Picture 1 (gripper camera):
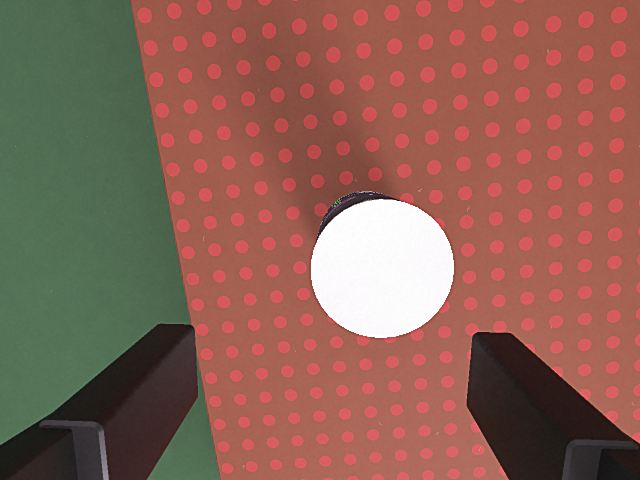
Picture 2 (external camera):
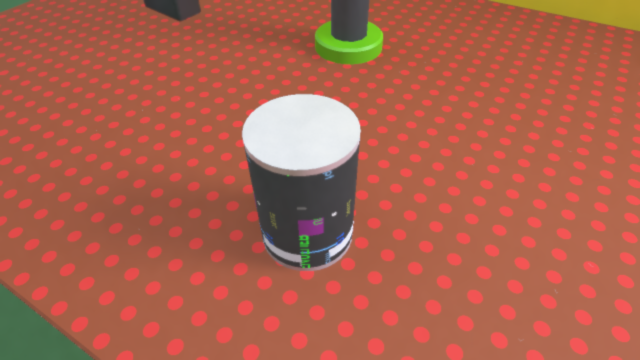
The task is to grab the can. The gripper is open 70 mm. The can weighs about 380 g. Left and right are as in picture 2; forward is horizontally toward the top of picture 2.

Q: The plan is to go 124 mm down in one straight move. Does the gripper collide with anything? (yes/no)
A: yes
